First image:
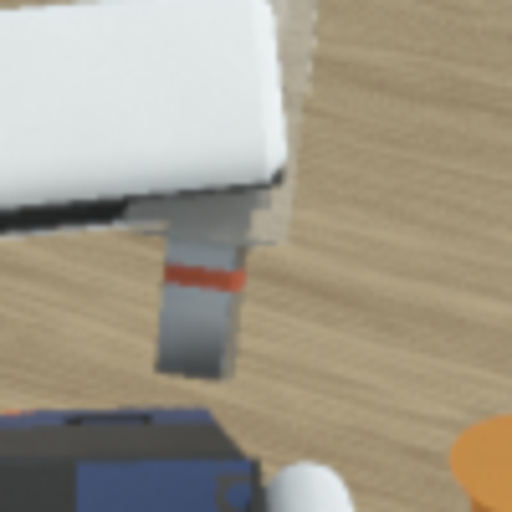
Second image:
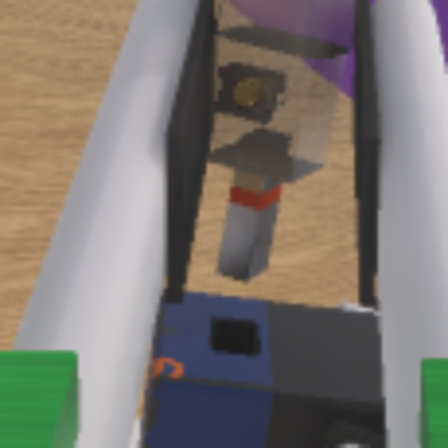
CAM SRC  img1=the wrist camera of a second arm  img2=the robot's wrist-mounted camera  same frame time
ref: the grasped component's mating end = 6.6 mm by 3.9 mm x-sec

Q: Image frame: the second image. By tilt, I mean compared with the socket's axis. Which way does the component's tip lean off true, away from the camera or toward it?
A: Toward
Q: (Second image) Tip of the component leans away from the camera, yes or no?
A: No
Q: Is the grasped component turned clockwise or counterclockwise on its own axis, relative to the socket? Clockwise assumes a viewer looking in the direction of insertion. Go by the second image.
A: Clockwise
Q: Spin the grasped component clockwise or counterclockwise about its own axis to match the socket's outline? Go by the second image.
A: Counterclockwise
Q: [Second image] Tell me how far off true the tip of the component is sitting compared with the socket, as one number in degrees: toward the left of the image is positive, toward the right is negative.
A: 2°
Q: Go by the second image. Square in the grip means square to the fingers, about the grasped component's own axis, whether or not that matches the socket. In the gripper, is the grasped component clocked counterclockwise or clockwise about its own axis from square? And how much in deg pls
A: Clockwise, 19 degrees
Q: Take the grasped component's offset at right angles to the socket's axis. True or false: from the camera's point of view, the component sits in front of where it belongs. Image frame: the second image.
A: False
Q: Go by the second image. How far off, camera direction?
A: 8.0 mm too far from the camera.
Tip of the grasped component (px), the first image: (194, 376)
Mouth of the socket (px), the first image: (107, 419)
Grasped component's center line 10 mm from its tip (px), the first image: (205, 267)
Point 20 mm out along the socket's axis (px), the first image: (103, 198)
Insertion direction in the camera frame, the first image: [0.01, 1.00, 0.08]
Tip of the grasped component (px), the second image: (241, 271)
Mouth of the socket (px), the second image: (234, 335)
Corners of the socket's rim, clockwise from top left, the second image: (212, 317), (255, 322), (257, 355), (212, 350)
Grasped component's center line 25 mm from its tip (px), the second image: (281, 54)
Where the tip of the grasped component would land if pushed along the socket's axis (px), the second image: (236, 303)
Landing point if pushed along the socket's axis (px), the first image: (194, 417)
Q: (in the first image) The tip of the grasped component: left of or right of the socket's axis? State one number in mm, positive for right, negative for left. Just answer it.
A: +8.0
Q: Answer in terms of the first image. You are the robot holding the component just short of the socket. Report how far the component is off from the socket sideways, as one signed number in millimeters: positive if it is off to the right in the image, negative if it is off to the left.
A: +8.0 mm
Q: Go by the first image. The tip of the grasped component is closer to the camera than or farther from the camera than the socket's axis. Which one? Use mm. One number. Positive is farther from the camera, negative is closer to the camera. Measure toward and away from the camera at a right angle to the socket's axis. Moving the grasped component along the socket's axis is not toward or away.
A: +0.3
